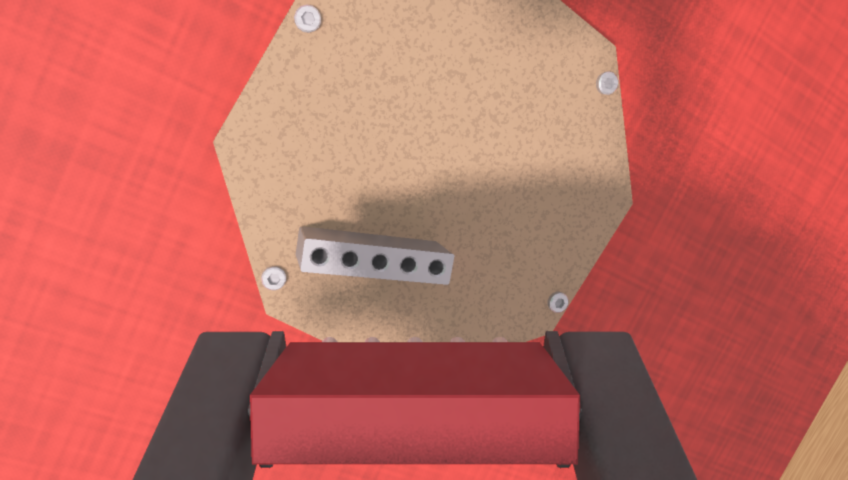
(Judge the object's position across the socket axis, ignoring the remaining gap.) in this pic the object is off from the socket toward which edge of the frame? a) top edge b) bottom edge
b
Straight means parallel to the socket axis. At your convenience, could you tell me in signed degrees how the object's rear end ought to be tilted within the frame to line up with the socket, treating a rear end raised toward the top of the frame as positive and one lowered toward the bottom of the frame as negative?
-8°
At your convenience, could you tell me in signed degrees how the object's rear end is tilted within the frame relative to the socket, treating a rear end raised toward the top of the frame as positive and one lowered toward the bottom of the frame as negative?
+8°
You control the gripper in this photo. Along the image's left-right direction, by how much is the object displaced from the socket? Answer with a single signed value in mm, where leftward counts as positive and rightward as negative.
+4.2 mm
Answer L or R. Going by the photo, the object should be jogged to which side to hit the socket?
R
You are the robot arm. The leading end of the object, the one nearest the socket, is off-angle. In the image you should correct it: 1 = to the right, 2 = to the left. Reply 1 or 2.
2
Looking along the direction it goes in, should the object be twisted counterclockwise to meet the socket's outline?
No.
